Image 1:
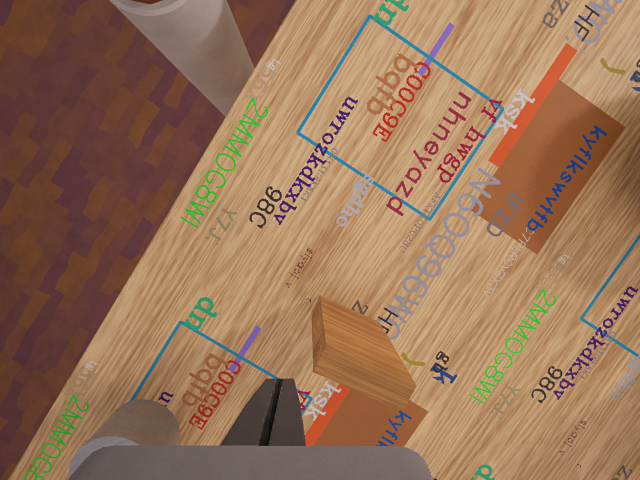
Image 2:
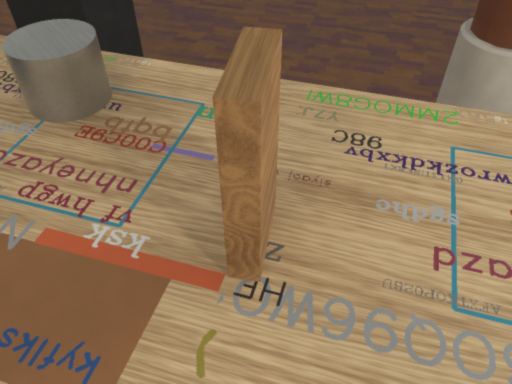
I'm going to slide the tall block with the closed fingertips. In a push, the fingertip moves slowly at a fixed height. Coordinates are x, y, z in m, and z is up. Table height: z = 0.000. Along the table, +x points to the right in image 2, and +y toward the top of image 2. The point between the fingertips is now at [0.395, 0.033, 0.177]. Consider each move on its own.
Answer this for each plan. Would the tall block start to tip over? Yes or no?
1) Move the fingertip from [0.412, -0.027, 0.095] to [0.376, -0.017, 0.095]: Yes
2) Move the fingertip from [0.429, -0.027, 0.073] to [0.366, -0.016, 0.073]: Yes
